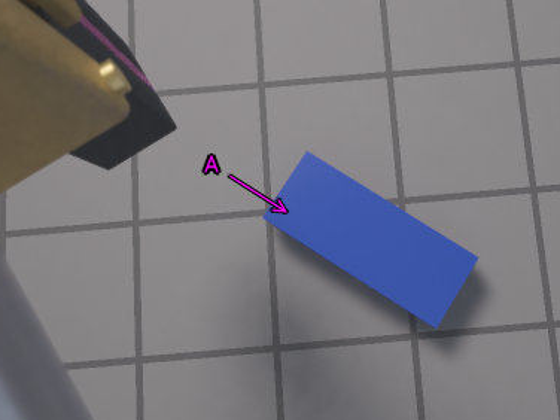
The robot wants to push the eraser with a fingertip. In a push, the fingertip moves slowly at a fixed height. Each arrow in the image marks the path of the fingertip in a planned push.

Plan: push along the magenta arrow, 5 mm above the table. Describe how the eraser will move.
It slides along with almost no turn.
